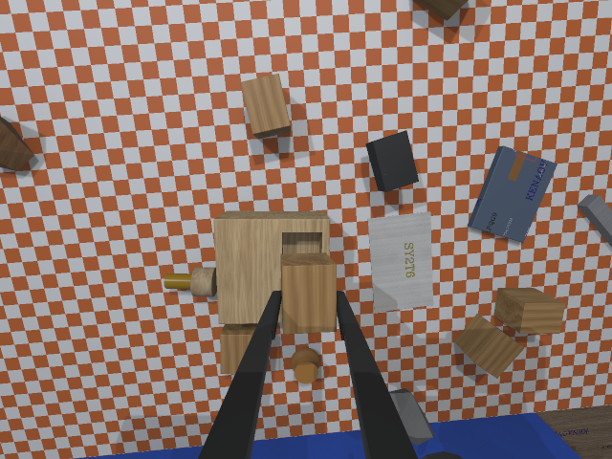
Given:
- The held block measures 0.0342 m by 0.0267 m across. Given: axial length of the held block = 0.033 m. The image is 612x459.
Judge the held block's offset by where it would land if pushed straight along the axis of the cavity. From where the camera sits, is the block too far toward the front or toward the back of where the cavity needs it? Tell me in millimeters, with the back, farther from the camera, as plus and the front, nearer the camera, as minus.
+5 mm
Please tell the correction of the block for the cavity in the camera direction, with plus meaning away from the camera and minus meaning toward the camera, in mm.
-5 mm
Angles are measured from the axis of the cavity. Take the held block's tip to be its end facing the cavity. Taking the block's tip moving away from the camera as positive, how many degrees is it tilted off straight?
5°
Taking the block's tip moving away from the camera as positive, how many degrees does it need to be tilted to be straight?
-5°
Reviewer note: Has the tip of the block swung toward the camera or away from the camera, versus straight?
The tip has swung 5° away from the camera.
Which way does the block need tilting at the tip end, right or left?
Right
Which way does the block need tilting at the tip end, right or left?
Right
